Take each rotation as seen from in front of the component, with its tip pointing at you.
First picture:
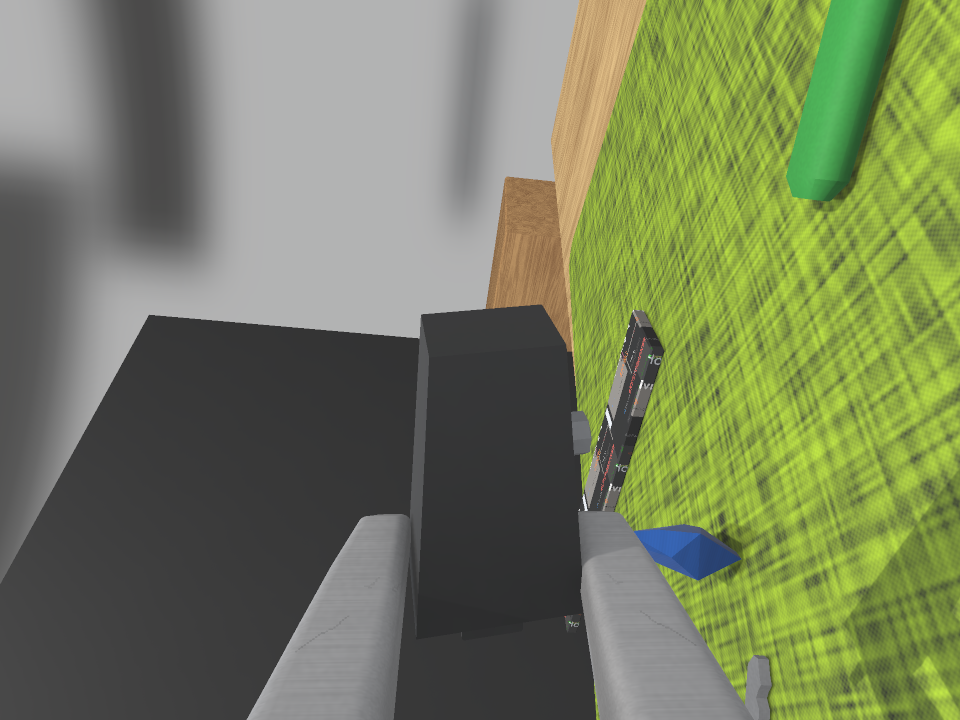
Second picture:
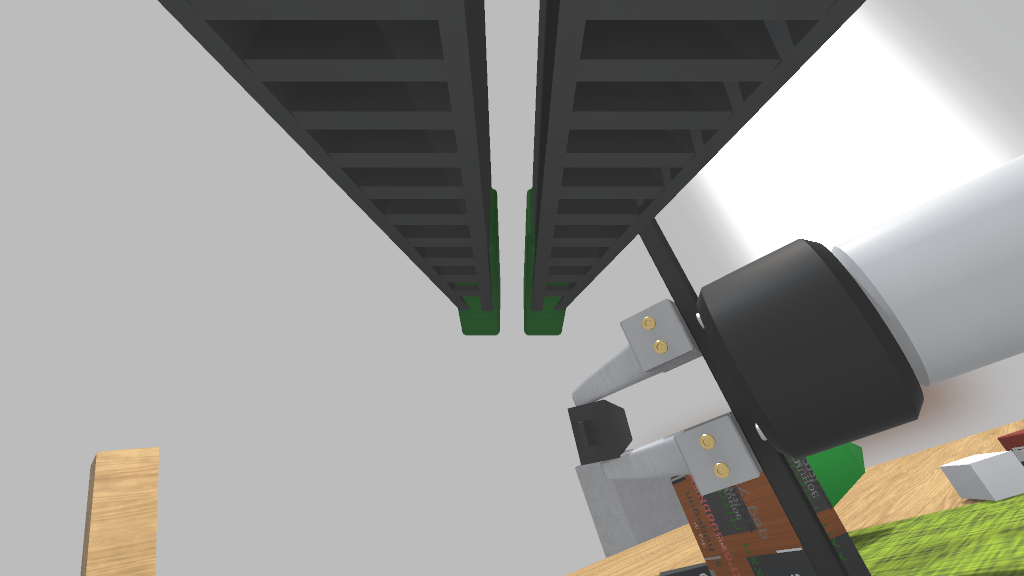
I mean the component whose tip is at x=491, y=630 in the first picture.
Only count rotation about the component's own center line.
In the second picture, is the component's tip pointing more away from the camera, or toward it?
toward
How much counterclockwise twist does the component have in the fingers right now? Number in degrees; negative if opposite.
-9
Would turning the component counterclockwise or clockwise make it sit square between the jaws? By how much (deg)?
counterclockwise, 9 deg
